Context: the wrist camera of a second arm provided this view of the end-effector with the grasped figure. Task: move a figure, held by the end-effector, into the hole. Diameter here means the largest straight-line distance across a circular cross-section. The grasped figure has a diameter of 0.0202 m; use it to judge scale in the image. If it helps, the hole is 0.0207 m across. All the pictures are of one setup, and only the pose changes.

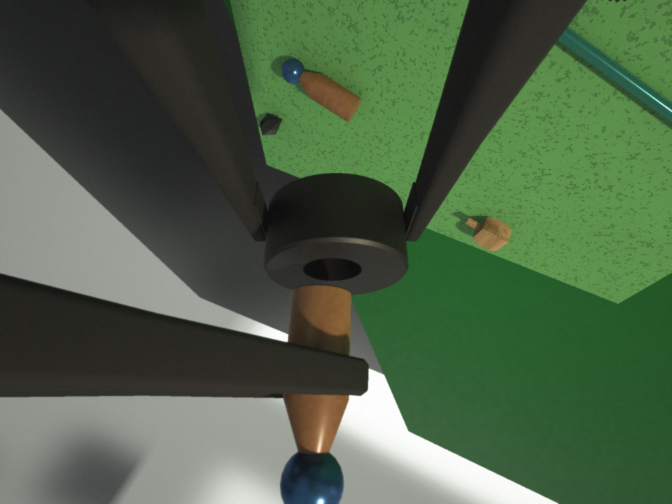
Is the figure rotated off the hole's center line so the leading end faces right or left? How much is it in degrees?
right, 2 degrees

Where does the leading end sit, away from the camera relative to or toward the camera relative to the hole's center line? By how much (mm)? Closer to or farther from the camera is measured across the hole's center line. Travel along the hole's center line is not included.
toward, 1.4 mm
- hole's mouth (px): (332, 270)
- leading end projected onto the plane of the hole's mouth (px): (321, 268)
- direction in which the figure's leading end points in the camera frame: [0.03, -0.93, 0.37]

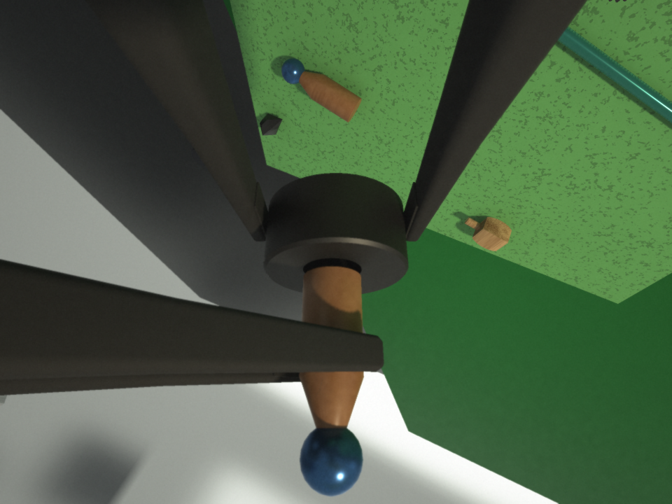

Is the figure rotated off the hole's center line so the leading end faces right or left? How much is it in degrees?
0 degrees

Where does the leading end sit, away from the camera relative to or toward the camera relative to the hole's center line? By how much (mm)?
0.0 mm
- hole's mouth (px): (332, 270)
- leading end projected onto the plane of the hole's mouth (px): (332, 270)
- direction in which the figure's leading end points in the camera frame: [0.00, -0.90, 0.43]

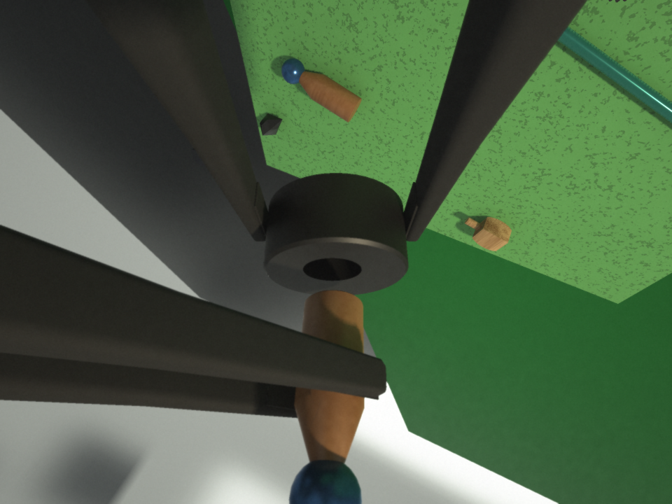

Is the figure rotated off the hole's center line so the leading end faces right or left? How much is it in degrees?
right, 2 degrees

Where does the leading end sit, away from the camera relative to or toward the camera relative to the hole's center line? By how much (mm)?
away, 2.1 mm
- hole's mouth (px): (332, 270)
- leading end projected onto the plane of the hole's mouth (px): (333, 272)
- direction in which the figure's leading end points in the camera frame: [0.03, -0.77, 0.63]

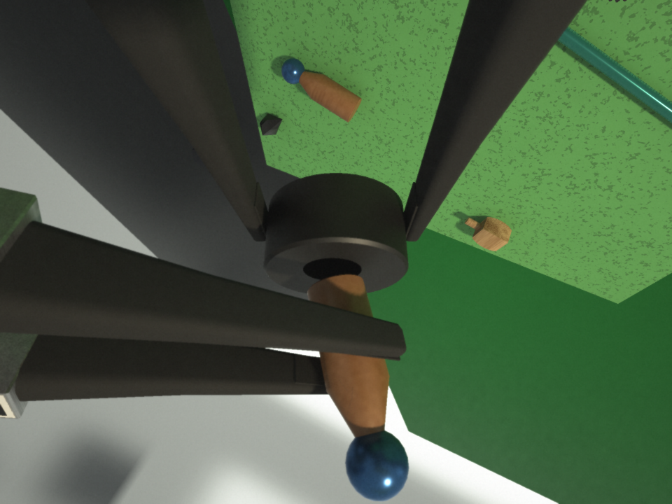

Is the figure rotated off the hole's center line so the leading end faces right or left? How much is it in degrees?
left, 12 degrees

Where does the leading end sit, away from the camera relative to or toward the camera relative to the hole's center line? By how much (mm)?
away, 2.2 mm
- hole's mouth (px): (332, 270)
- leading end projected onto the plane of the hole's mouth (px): (335, 272)
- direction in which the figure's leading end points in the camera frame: [-0.22, -0.87, 0.44]

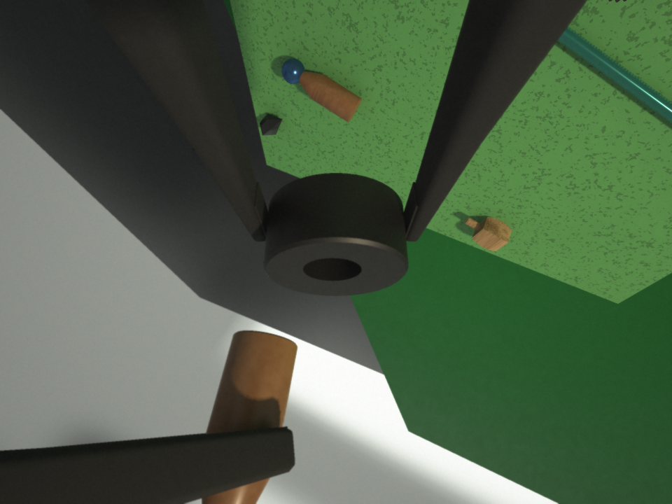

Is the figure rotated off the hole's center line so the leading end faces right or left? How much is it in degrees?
right, 8 degrees

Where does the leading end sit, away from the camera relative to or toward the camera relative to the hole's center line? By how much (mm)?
toward, 3.4 mm
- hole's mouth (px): (332, 270)
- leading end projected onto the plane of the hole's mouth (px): (272, 264)
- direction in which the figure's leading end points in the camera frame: [0.14, -0.87, 0.47]

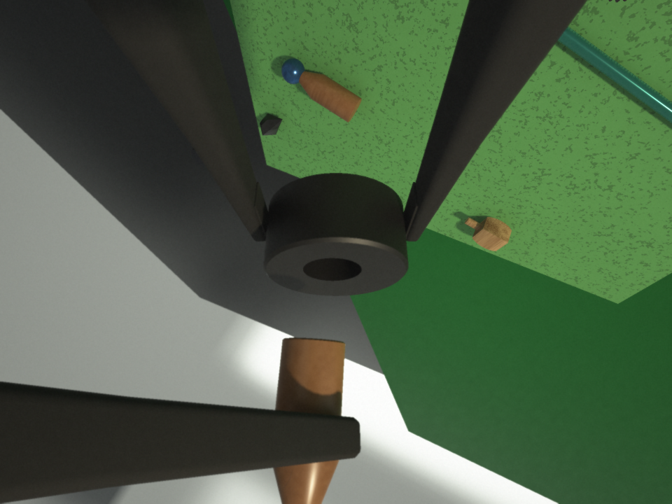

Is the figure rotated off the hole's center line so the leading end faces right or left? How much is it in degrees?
right, 3 degrees

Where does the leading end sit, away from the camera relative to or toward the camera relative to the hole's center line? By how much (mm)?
toward, 1.2 mm
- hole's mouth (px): (332, 270)
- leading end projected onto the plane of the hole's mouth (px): (315, 268)
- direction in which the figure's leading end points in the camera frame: [0.06, -0.95, 0.30]

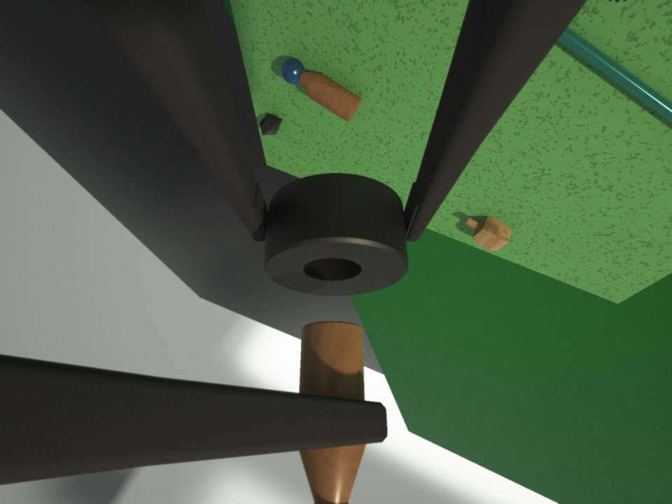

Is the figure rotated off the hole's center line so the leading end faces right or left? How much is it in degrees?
0 degrees

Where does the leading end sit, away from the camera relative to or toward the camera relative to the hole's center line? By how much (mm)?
0.0 mm
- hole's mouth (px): (332, 270)
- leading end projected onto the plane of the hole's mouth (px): (332, 270)
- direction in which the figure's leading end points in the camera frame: [0.00, -0.90, 0.43]

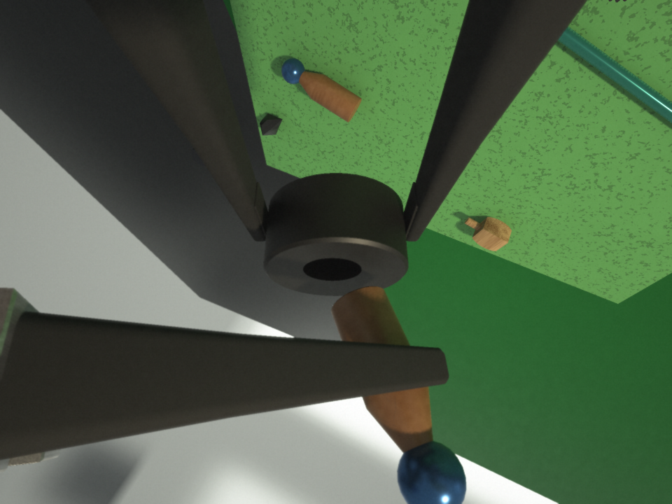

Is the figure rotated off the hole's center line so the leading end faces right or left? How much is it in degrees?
left, 19 degrees

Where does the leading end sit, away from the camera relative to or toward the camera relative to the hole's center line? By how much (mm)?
away, 3.9 mm
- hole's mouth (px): (332, 270)
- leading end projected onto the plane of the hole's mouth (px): (357, 274)
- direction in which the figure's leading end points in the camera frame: [-0.32, -0.78, 0.54]
